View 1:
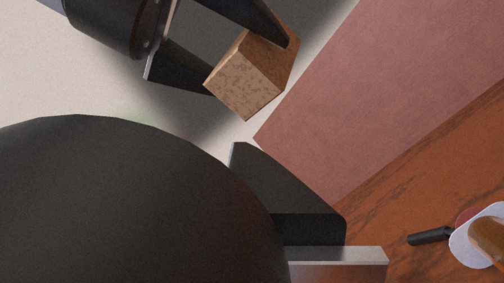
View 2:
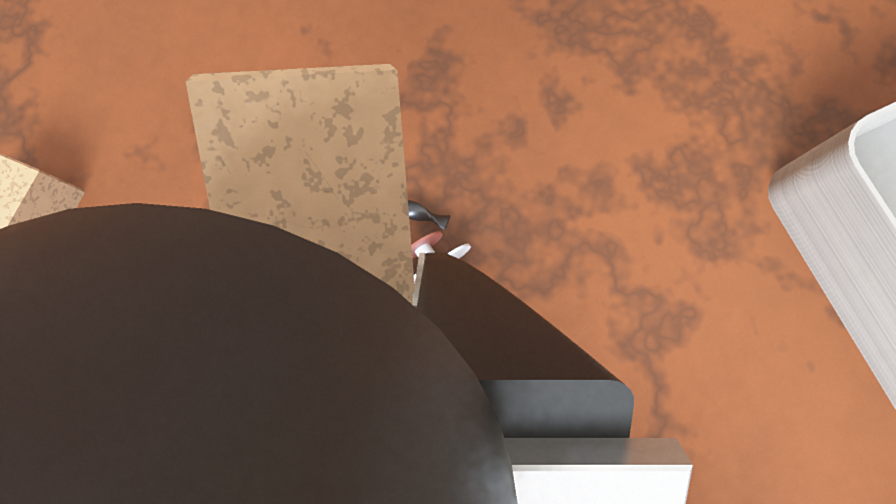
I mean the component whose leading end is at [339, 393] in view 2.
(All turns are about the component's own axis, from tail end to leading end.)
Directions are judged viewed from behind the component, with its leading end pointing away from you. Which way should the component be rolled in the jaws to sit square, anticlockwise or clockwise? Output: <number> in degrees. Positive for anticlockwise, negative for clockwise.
-13.7
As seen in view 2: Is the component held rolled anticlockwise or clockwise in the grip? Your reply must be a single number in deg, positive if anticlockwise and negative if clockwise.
13.7
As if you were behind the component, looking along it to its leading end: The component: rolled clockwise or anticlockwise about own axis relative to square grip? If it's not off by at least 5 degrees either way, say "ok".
anticlockwise
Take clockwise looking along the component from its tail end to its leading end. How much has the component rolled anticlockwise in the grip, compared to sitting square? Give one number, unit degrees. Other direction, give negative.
13.7
